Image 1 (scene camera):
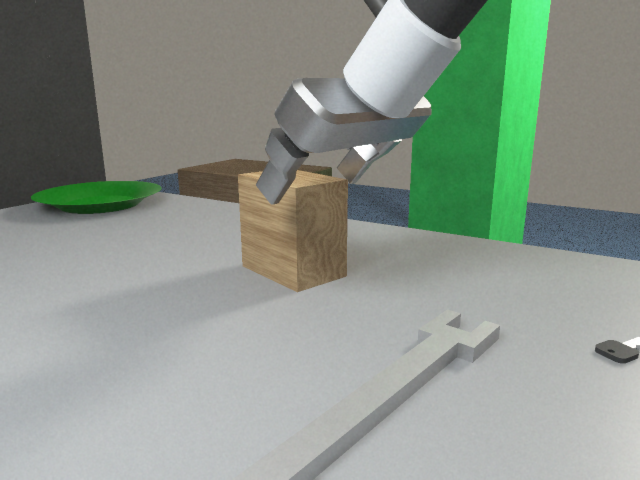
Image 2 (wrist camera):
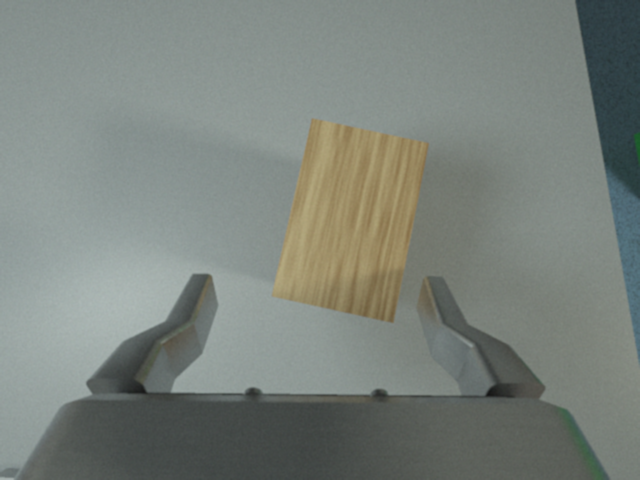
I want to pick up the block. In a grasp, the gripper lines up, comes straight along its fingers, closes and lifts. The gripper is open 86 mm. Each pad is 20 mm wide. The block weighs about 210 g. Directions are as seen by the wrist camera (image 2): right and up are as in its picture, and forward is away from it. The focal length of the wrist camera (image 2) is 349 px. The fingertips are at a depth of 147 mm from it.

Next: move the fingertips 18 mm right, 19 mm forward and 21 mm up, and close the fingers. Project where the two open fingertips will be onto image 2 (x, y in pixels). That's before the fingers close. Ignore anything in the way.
(265, 241) and (445, 243)

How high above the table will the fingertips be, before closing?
65 mm

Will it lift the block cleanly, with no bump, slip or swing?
Yes

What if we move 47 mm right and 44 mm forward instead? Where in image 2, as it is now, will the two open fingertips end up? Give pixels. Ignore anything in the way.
(325, 279) and (483, 281)

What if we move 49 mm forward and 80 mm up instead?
(241, 135) and (394, 137)

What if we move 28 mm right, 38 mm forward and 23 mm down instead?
(290, 324) and (452, 326)

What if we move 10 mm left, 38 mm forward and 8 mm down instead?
(218, 296) and (380, 298)

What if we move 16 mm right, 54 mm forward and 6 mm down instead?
(271, 287) and (420, 289)

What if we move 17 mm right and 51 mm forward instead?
(271, 278) and (423, 280)

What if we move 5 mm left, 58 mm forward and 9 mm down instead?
(235, 292) and (382, 293)
